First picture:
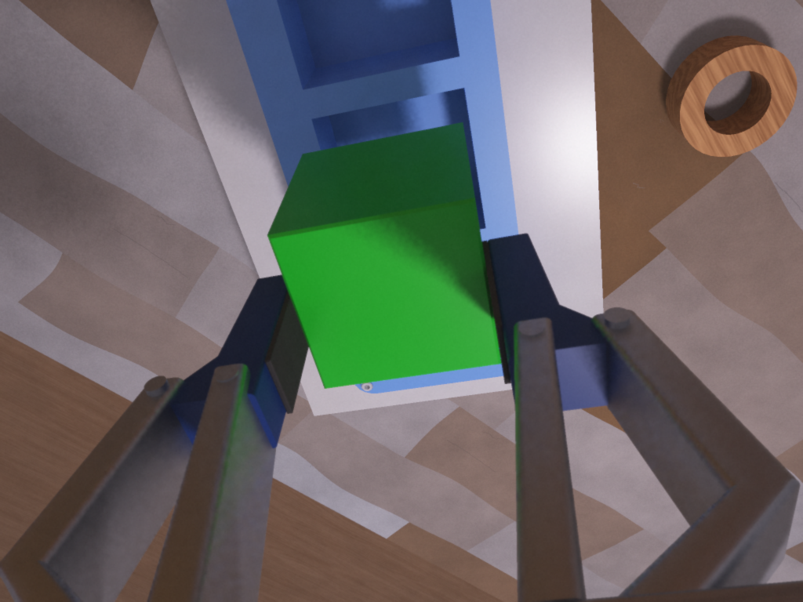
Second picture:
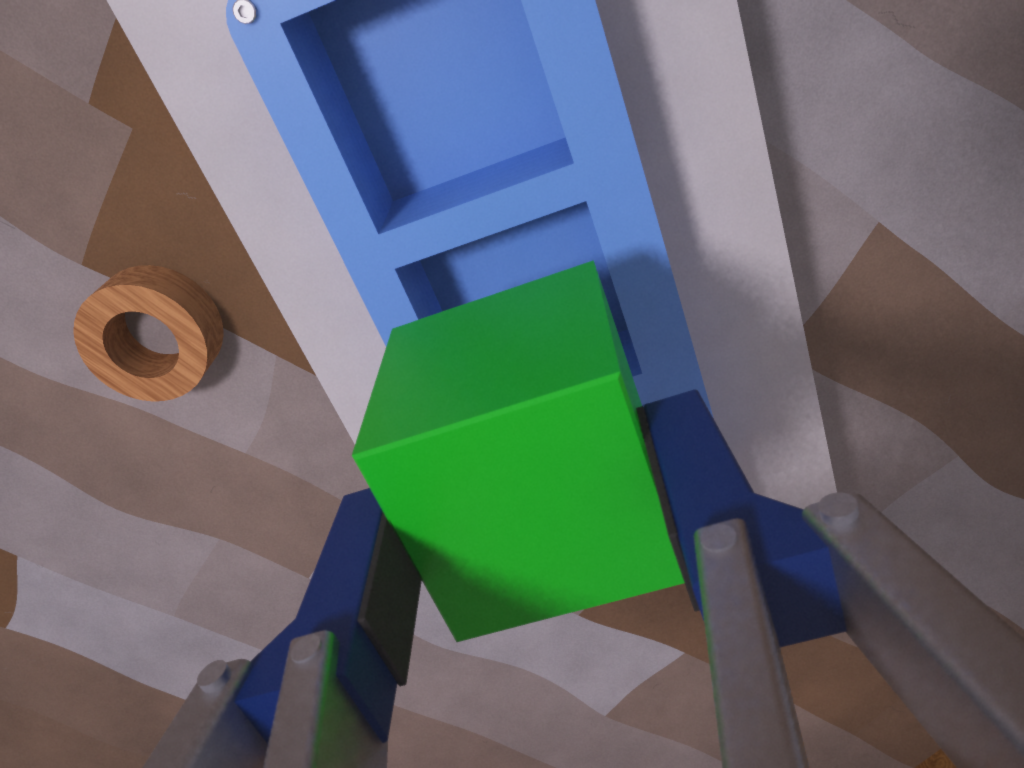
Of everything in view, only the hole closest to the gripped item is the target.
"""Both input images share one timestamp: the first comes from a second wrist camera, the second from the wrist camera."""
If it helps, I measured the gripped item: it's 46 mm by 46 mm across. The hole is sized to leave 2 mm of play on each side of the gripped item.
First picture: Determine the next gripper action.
It's lined up and straight, so push it straight in.
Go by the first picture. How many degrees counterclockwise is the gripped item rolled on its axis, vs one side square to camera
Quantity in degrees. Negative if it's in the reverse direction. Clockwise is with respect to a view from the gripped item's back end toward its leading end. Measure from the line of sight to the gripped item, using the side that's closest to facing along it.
16.0
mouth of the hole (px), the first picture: (402, 176)
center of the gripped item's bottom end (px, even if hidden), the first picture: (398, 210)
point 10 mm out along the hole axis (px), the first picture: (401, 188)
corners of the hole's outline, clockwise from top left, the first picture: (311, 119), (464, 87), (485, 228), (350, 251)
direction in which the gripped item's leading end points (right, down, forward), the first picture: [0.03, -0.56, 0.83]
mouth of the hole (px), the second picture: (522, 323)
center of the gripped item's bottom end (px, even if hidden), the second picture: (526, 382)
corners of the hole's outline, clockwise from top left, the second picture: (394, 268), (586, 200), (642, 373), (468, 427)
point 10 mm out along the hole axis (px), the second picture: (523, 340)
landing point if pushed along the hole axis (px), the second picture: (524, 326)
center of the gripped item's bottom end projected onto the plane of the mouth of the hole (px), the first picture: (401, 173)
